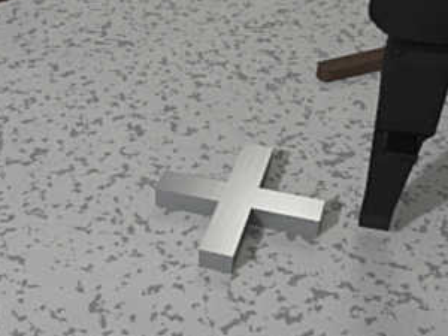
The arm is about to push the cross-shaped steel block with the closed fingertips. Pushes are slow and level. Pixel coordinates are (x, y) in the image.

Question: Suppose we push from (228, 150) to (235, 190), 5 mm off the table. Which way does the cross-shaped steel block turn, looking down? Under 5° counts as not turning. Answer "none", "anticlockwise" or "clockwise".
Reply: clockwise
